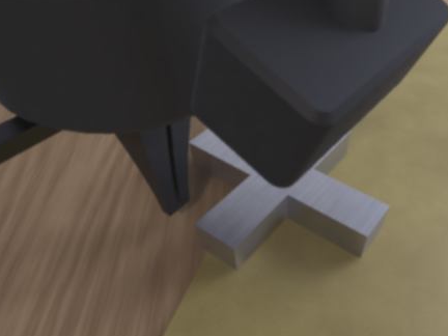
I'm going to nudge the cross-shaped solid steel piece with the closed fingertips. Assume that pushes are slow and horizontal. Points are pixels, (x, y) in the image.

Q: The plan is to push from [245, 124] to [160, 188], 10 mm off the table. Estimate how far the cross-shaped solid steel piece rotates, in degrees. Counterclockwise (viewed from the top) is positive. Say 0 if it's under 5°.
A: 44
